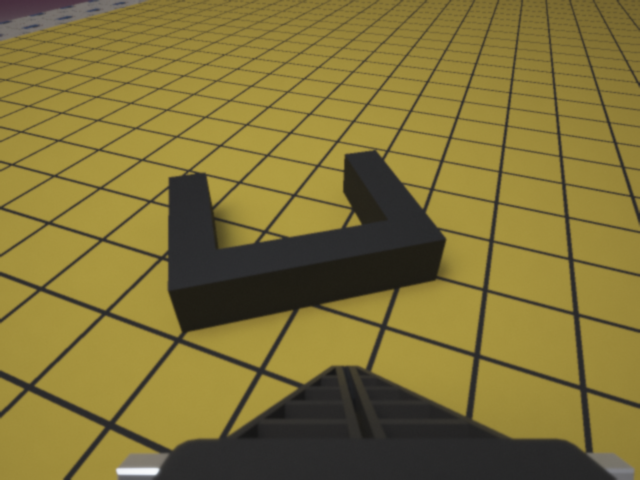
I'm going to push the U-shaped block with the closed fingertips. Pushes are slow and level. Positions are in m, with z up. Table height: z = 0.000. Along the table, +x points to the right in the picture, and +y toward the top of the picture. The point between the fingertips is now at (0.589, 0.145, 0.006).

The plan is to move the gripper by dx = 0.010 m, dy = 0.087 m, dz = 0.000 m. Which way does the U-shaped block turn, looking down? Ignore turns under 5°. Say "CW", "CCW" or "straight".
CCW

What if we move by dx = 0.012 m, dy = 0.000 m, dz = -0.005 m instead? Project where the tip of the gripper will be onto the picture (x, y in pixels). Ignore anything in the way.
(376, 378)
